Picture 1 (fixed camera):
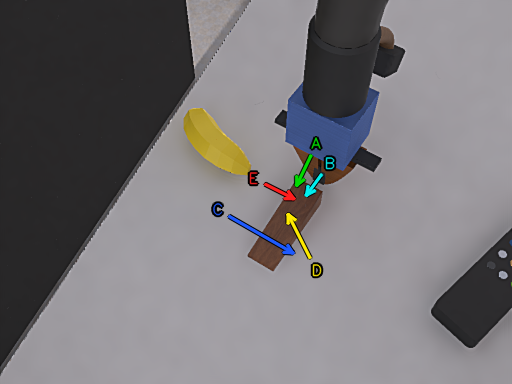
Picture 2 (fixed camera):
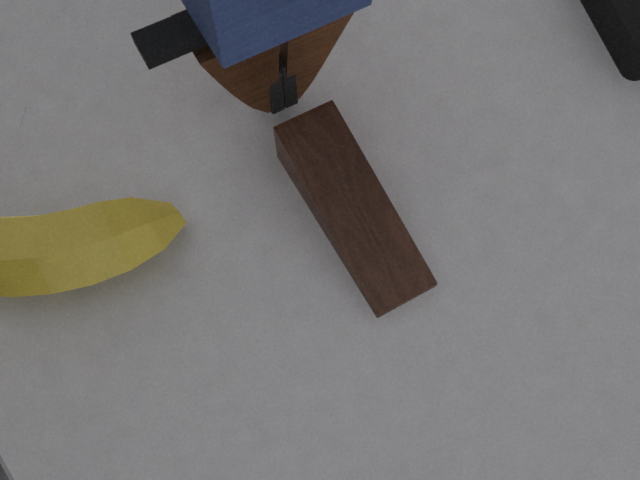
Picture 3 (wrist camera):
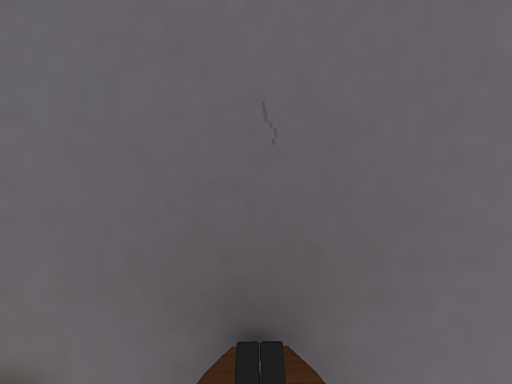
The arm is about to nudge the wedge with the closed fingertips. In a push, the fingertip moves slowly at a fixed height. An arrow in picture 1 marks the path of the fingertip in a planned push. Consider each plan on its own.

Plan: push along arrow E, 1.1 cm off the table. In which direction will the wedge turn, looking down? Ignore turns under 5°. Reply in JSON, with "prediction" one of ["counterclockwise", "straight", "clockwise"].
{"prediction": "clockwise"}

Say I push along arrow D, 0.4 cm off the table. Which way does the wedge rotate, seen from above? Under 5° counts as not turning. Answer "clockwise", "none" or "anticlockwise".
clockwise
